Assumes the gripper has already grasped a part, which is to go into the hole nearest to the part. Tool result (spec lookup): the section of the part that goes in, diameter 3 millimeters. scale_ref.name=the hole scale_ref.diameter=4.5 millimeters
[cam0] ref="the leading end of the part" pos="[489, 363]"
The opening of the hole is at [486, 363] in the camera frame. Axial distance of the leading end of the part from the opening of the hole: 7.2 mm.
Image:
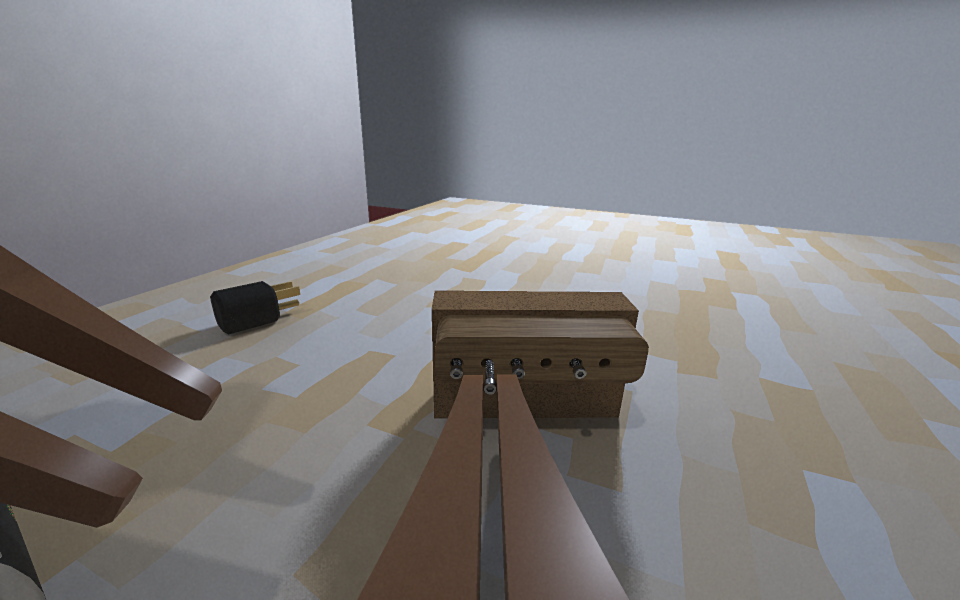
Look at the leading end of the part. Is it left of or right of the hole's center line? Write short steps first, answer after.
Tip at [489, 363], hole at [486, 363]
Gap along the axis ≈ 7.2 mm
Pushed straight in, it lands at [488, 353]
Its miss has a component of 2.8 px right
Scale that way ≈ 2.56 px/mm
Offset = 2.8 / 2.56 = 1.1 mm
Answer: right
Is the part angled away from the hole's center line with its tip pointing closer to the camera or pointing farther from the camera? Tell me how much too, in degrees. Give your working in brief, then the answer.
Tip at [489, 363]
10 mm back along its center line: [489, 376]
If it were straight, that would be at [491, 378]
The difference has a component of 1.3 px closer to the camera
At about 2.42 px/mm, that's 1.3 / 2.42 = 0.5 mm
Its tail end leans asin(0.5 / 10) = 3° that way, so its tip points farther from the camera
Answer: 3 degrees farther
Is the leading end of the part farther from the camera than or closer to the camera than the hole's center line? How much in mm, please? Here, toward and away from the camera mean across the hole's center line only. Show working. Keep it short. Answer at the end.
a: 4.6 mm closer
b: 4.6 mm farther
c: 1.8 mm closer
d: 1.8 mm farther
Tip at [489, 363], hole at [486, 363]
Gap along the axis ≈ 7.2 mm
Pushed straight in, it lands at [488, 353]
Its miss has a component of 10.2 px closer to the camera
Scale that way ≈ 2.22 px/mm
Offset = 10.2 / 2.22 = 4.6 mm
Answer: a
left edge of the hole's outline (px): [481, 364]
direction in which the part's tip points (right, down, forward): [0.01, -0.35, 0.94]
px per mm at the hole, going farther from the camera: 2.2
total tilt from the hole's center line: 4 degrees
